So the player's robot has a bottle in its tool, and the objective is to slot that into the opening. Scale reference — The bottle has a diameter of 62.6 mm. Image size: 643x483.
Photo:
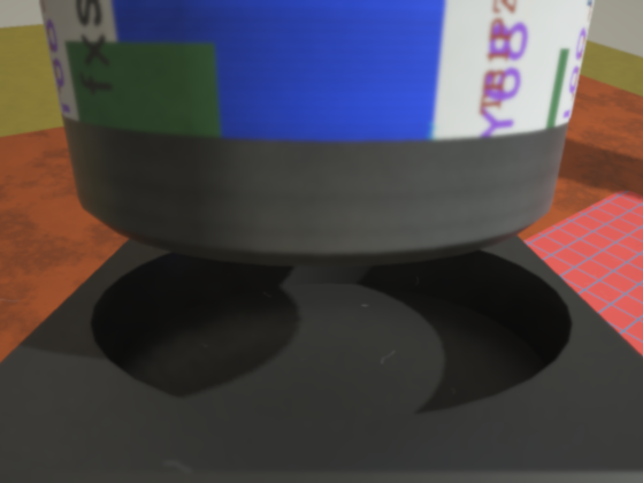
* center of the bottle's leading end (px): [316, 196]
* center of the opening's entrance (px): [330, 290]
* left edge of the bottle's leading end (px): [110, 193]
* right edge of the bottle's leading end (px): [521, 198]
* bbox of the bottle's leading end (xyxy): [99, 160, 531, 265]
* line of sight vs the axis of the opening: 68°
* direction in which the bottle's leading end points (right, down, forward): [-0.01, 0.88, 0.48]
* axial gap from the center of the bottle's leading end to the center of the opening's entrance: 13.7 mm
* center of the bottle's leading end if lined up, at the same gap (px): [331, 198]
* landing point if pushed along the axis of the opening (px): [317, 286]
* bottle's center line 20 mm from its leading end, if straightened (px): [315, 34]
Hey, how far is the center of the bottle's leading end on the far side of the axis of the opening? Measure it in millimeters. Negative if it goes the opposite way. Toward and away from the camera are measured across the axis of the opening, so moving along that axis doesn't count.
1.6
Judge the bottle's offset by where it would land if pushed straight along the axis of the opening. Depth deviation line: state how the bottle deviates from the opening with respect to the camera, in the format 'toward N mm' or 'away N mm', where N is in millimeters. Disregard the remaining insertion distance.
away 1.6 mm
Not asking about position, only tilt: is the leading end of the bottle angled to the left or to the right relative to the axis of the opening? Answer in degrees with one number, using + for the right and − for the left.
-1
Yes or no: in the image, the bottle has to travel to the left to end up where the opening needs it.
No
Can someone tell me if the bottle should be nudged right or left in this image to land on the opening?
It should be nudged right.
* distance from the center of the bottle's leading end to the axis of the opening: 2.6 mm
